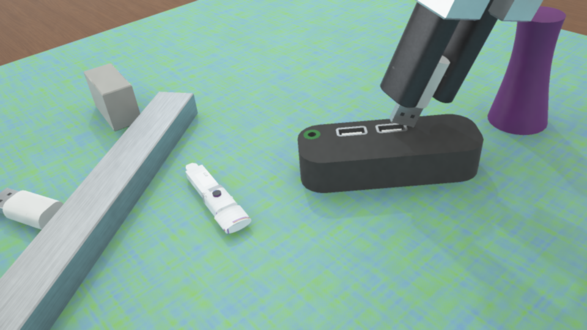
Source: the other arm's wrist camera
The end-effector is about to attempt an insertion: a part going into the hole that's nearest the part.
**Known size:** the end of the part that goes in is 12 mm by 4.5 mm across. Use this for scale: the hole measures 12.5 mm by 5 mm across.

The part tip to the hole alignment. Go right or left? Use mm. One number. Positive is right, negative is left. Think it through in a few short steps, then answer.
Tip at (401, 122), hole at (391, 127)
Gap along the axis ≈ 2.8 mm
Pushed straight in, it lands at (401, 127)
Its miss has a component of 9.6 px right
Scale that way ≈ 2.11 px/mm
Offset = 9.6 / 2.11 = 4.5 mm
Answer: -4.5
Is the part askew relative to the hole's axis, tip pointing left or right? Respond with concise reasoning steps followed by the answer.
Tip at (401, 122)
10 mm back along its center line: (410, 105)
If it were straight, that would be at (402, 104)
The difference has a component of 7.5 px right
At about 2.19 px/mm, that's 7.5 / 2.19 = 3.4 mm
Its back end leans asin(3.4 / 10) = 20° that way, so its tip points left
Answer: left
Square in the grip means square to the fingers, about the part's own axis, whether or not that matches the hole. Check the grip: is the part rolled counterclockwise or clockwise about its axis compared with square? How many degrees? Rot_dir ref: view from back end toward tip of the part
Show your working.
Across its tip, its midline runs from (389, 120) to (412, 125)
Square in the fingers, that would run from (392, 123) to (409, 121)
So it's rolled about 30° clockwise
Answer: clockwise, 30°
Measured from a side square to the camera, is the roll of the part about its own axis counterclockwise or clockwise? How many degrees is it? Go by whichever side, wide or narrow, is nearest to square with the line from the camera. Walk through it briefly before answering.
Across its tip, its midline runs from (389, 120) to (412, 125)
Square to the camera, that would run from (389, 117) to (412, 128)
So it's rolled about 27° counterclockwise
Answer: counterclockwise, 27°
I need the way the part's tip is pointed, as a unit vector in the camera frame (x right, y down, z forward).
[-0.28, 0.77, 0.58]
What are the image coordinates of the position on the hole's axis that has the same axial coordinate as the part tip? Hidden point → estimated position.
(391, 123)
